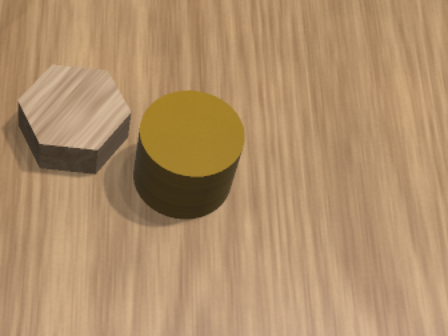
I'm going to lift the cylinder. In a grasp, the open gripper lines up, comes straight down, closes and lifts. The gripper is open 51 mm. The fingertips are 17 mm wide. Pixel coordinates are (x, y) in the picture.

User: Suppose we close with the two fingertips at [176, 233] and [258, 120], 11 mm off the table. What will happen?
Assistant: It's held firmly, and lifts cleanly.
